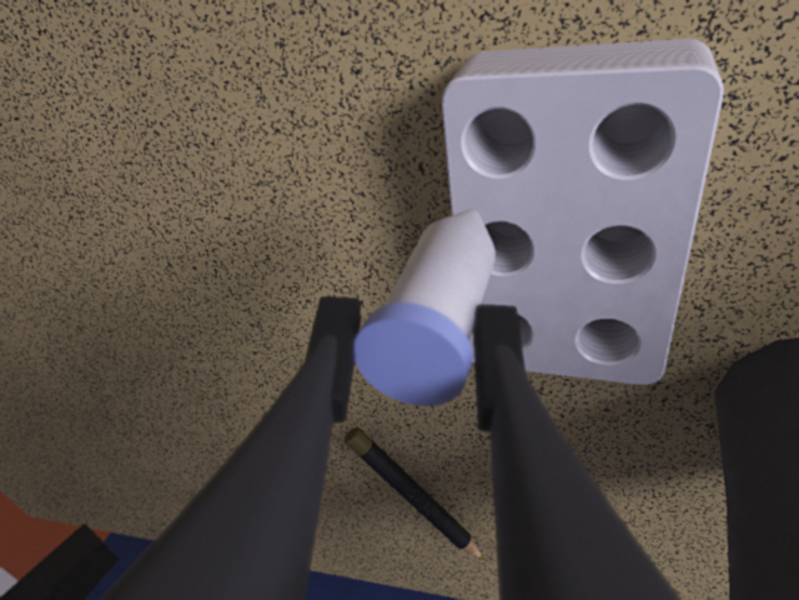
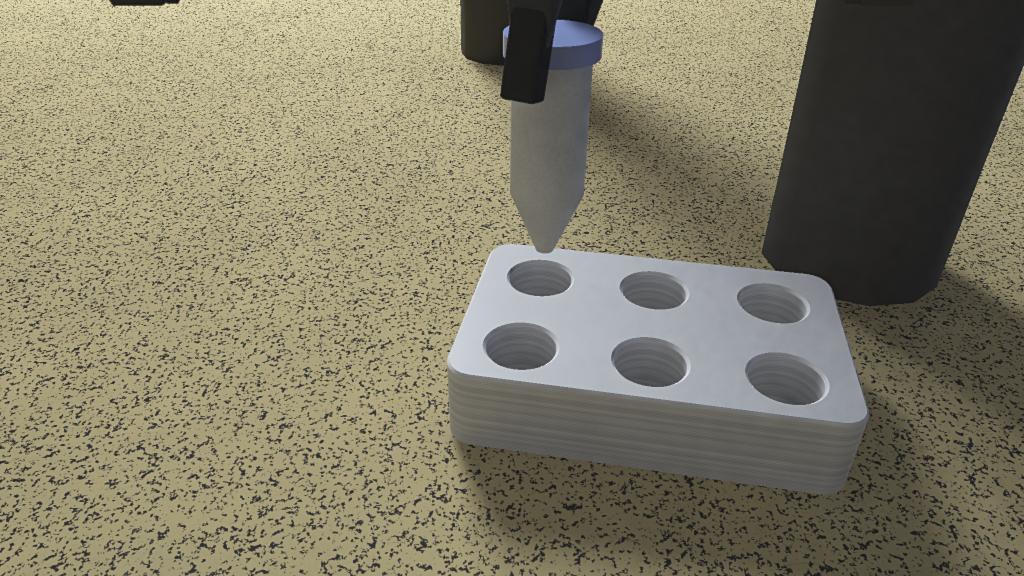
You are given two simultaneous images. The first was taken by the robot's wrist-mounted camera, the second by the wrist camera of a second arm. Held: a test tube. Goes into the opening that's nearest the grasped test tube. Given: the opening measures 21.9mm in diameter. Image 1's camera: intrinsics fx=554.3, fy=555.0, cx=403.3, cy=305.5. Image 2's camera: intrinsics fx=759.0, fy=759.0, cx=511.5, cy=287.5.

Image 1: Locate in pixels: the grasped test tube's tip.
(471, 217)
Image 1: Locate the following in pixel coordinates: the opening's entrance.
(497, 144)
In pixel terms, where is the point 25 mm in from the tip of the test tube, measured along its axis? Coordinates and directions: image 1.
(449, 268)
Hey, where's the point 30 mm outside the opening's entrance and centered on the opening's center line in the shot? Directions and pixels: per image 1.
(478, 187)
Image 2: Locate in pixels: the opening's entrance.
(521, 345)
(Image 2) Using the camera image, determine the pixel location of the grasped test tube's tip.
(544, 249)
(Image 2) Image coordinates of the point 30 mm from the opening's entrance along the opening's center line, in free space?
(522, 262)
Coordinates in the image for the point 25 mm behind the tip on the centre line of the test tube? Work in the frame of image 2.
(547, 166)
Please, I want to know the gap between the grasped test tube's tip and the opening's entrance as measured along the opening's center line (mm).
36
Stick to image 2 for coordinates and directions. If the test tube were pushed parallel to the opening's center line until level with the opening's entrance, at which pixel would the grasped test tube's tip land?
(540, 350)
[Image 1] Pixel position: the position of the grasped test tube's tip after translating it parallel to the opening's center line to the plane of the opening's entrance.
(494, 162)
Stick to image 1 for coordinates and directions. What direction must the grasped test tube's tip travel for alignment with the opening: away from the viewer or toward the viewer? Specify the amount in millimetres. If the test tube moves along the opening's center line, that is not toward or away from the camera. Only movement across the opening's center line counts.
6 mm toward
